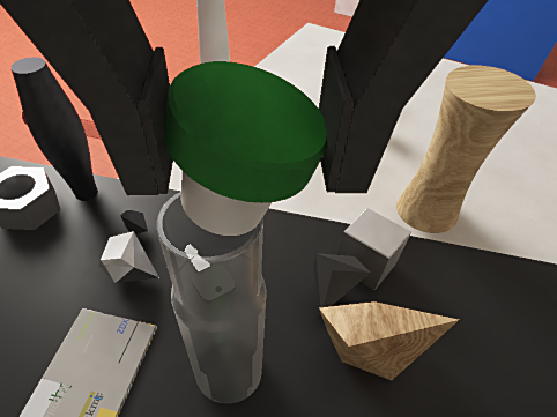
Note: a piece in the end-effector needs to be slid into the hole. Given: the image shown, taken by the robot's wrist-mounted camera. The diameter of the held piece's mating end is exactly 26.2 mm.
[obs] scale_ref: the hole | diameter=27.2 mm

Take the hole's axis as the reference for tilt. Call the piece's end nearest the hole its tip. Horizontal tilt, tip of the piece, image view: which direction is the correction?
Right

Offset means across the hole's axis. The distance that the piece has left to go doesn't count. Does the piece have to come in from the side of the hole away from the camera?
Yes

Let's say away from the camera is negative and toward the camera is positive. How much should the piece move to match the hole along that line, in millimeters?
+1.0 mm

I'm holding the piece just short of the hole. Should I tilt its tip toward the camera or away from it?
Toward the camera.

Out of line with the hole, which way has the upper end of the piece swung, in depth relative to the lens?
Toward the lens

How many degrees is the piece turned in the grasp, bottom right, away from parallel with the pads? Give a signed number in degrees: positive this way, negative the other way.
-16
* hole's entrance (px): x=210, y=219
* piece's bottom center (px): x=222, y=203
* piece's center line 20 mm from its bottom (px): x=241, y=146
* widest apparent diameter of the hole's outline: 95 px
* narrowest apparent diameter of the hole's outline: 69 px
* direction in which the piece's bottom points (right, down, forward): [-0.28, 0.56, 0.78]
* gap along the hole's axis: 5.0 mm
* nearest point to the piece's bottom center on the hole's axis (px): x=208, y=206
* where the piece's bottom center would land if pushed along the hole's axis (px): x=223, y=215
